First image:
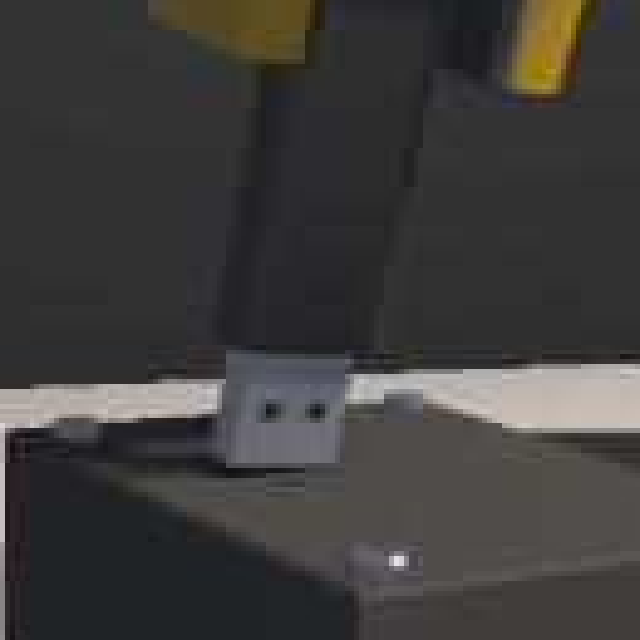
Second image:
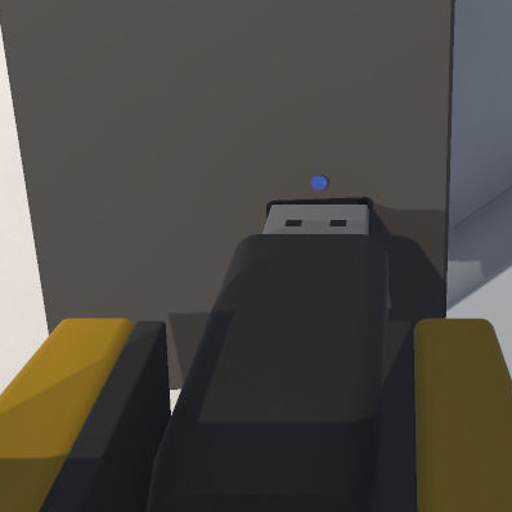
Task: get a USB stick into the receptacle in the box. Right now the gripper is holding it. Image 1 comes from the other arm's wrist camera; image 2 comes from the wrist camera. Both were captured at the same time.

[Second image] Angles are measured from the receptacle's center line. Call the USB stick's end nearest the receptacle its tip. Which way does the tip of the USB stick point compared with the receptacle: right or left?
Right

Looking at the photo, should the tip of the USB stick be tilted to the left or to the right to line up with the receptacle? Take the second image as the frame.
To the left.

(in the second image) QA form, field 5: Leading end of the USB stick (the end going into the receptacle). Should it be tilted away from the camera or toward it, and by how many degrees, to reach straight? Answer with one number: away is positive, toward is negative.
-8.7°
